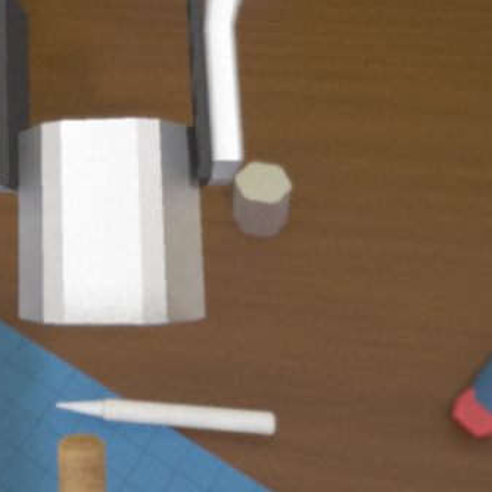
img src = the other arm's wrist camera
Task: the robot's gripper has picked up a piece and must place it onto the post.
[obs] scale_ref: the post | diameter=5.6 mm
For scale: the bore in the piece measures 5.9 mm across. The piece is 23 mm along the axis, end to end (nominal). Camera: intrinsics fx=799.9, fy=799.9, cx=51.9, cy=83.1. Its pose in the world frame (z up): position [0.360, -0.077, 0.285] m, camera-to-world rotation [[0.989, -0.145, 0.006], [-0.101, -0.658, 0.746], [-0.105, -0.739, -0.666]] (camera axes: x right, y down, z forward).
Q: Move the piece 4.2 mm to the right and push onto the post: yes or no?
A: No. That move goes the wrong way. Shift the piece 4.2 mm to the left. Then slide it straight on.
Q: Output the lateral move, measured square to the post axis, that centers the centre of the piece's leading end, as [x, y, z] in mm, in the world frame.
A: [-4.2, 0.3, 0.4]
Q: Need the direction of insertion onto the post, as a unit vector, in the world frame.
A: [-0.12, -0.79, -0.60]
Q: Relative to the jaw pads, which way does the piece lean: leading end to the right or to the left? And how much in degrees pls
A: 0.7° left
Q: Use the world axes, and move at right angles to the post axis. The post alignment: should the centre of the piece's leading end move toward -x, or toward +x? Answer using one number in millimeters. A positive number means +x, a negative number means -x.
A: -4.2
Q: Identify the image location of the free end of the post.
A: (81, 437)
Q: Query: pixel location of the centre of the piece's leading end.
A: (111, 317)
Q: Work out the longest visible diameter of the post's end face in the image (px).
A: 34
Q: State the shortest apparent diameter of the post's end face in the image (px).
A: 8
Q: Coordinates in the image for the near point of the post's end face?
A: (80, 441)
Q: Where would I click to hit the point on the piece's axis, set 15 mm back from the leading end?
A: (108, 194)
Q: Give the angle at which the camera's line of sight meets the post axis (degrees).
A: 77.3
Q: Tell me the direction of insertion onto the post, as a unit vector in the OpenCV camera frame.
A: [0.03, 0.98, -0.20]
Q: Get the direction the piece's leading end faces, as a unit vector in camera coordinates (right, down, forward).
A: [0.01, 0.98, -0.19]
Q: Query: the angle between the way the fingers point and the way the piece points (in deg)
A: 0.7
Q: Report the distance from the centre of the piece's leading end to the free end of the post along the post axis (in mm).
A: 13.8
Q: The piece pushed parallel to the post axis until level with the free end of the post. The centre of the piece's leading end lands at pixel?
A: (116, 436)
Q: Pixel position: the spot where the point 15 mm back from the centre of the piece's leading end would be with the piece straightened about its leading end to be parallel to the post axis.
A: (107, 194)
